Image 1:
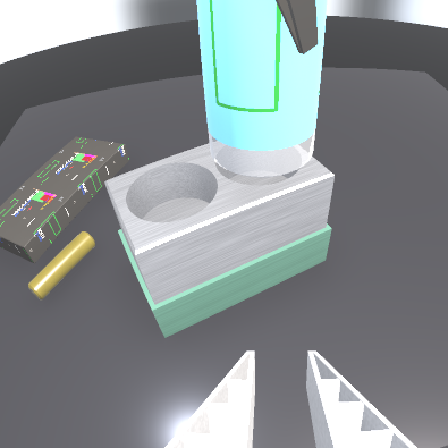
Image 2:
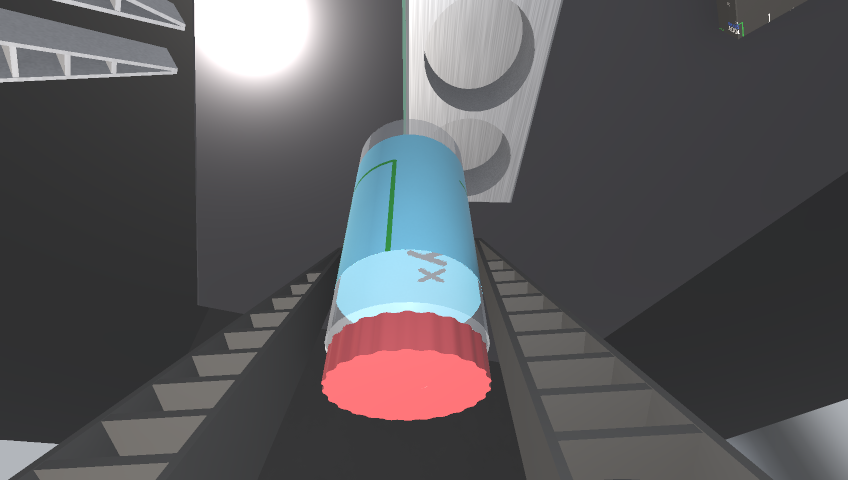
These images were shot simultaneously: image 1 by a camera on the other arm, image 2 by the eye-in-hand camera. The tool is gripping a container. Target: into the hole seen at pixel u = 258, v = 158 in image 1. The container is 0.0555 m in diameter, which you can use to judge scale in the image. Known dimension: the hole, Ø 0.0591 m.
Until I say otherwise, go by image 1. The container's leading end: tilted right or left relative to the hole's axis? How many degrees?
0 degrees

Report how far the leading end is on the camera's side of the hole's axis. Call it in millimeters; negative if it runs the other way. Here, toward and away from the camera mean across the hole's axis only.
40

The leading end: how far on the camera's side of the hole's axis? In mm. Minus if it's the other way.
40

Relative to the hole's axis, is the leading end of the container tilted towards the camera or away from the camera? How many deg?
0 degrees

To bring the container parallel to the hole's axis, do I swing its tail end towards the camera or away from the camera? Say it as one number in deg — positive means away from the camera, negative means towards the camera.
0
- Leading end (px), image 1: [261, 148]
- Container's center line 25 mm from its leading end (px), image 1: [261, 108]
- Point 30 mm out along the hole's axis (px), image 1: [258, 120]
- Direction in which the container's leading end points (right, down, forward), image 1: [-0.01, 0.63, 0.78]
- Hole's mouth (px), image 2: [465, 160]
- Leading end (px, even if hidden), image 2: [411, 164]
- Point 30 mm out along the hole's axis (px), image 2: [470, 188]
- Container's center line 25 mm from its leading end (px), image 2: [411, 192]
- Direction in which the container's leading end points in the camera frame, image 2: [-0.04, -0.72, 0.69]
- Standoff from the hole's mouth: 34 mm
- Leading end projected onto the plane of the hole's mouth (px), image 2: [412, 134]
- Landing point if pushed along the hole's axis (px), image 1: [261, 195]

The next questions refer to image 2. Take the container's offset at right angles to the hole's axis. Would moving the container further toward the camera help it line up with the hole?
No
